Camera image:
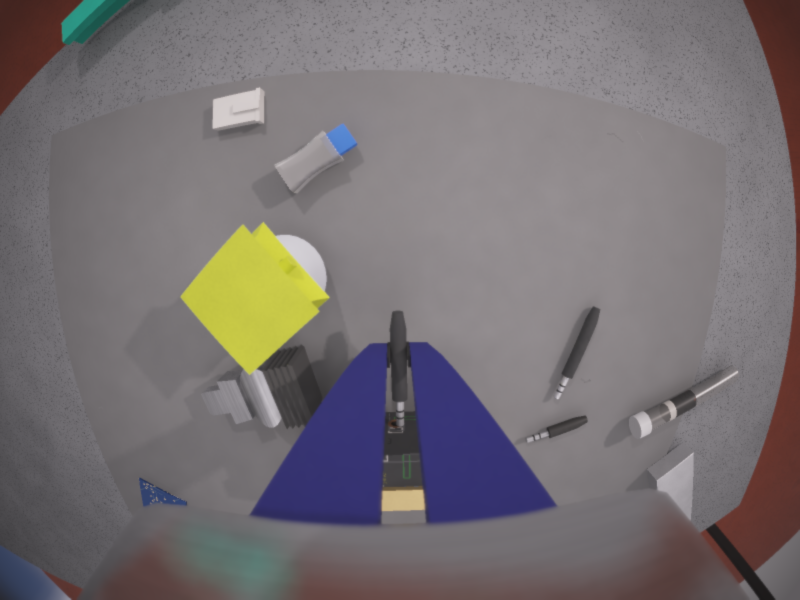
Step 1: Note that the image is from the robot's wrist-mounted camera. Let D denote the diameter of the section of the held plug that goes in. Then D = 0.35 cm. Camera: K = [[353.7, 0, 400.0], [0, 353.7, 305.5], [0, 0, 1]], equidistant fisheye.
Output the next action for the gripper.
Shift the held plug 2.2 mm to the left and 2.5 mm away from the viewer. Then guide it straight in.
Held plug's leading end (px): [400, 425]
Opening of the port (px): [395, 423]
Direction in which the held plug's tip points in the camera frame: [0.02, 0.97, 0.24]
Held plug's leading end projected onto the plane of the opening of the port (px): [400, 426]
